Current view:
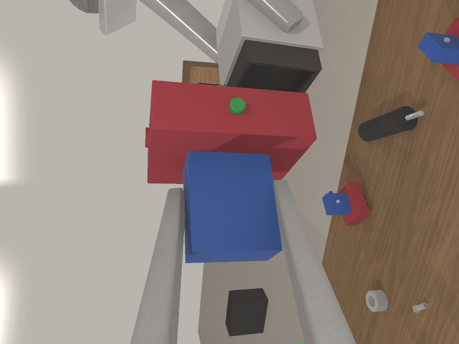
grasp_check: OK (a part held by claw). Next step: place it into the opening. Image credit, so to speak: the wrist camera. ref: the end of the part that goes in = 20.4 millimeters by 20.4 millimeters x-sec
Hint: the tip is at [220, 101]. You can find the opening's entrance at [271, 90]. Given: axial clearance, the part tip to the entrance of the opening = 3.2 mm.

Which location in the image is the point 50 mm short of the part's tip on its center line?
[230, 234]
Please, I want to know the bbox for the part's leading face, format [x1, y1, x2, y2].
[190, 82, 252, 117]
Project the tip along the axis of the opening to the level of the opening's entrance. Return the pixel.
[219, 94]
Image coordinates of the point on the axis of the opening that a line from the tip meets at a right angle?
[272, 97]
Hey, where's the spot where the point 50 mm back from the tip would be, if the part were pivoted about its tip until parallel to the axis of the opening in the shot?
[230, 234]
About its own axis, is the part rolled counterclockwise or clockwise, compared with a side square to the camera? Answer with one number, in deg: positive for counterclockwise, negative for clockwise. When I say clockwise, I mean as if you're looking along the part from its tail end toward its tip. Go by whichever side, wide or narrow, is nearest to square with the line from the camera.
-14
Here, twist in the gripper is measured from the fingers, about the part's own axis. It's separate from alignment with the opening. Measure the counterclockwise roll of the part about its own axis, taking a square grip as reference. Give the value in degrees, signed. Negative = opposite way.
-15
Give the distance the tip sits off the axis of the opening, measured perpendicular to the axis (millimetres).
19 mm
